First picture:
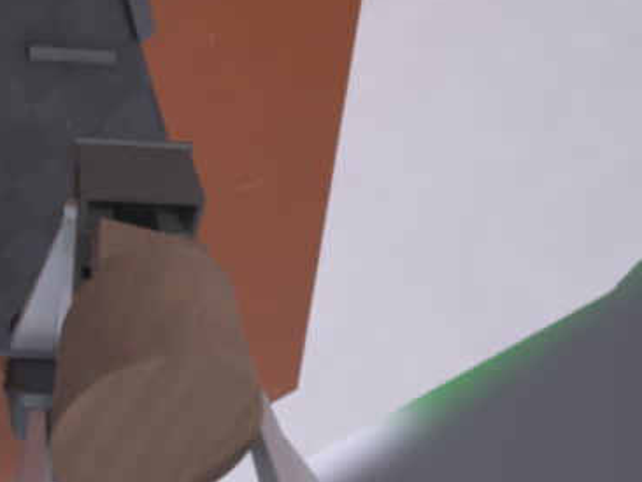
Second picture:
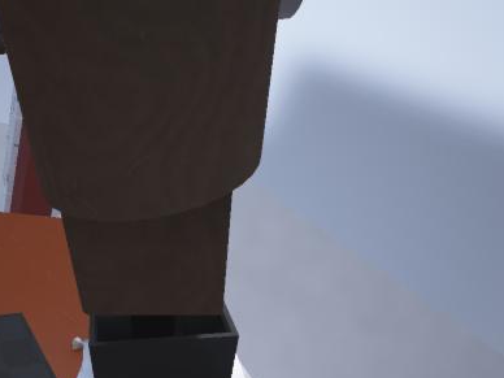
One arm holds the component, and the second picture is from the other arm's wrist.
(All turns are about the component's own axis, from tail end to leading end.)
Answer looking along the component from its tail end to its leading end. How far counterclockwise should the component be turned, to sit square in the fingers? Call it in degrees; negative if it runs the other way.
20

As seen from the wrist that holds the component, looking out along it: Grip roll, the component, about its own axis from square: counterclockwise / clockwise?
clockwise

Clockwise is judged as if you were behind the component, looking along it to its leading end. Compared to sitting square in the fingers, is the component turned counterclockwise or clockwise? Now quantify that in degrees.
20° clockwise

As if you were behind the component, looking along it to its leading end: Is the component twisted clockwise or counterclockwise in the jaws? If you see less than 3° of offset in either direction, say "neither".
clockwise
